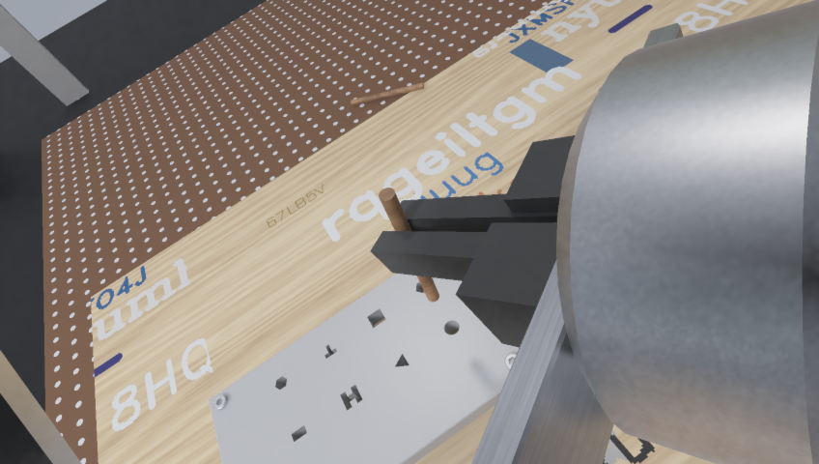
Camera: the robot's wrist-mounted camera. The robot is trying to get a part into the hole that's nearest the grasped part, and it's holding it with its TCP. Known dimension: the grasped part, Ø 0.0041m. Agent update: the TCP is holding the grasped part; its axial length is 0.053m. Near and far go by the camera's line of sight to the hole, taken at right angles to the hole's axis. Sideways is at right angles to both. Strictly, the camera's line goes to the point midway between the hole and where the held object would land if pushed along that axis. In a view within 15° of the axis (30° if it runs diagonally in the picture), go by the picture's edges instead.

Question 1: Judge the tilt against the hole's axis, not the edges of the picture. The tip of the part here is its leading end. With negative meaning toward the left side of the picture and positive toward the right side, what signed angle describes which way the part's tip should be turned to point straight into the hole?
+2°
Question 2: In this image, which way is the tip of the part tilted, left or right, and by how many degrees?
Left, 2 degrees
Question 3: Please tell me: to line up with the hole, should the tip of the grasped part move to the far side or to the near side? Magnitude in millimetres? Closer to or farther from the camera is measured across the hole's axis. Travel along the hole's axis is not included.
Far side, 2.6 mm
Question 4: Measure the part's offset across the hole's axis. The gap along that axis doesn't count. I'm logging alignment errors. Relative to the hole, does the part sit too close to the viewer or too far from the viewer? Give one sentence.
It sits too close to the viewer.
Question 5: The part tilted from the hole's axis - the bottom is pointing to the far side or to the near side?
Far side
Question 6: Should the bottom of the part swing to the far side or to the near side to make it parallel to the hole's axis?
Near side
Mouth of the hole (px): [451, 327]
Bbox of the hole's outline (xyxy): [444, 320, 459, 334]
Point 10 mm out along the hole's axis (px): [445, 315]
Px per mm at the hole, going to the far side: 2.4
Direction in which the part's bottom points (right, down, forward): [0.25, 0.57, 0.78]
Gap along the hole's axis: 29.6 mm
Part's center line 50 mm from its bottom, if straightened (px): [380, 199]
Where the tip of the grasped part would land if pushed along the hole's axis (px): [453, 333]
